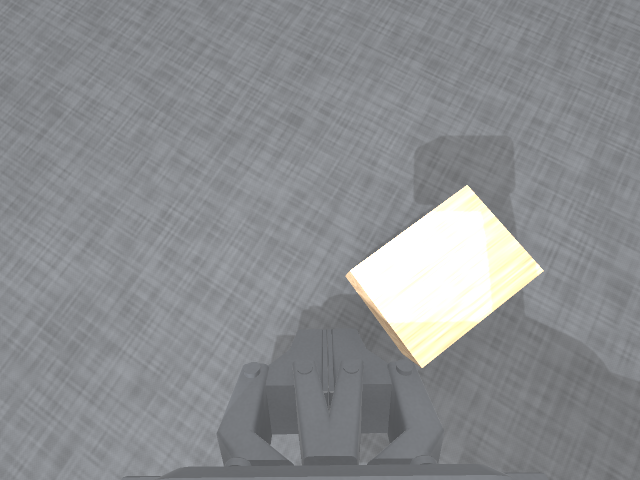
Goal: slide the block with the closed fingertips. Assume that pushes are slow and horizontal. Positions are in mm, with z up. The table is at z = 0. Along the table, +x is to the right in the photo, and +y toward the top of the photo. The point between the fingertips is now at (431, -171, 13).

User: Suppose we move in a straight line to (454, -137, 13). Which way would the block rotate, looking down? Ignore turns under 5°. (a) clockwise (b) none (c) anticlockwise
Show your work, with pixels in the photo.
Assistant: The push goes from (327, 350) to (388, 257).
In the photo, it goes mostly up.
The center of mass is at (433, 273).
The push's line passes left of the center of mass.
Pushing up, left of the center of mass, turns it clockwise.
Answer: a
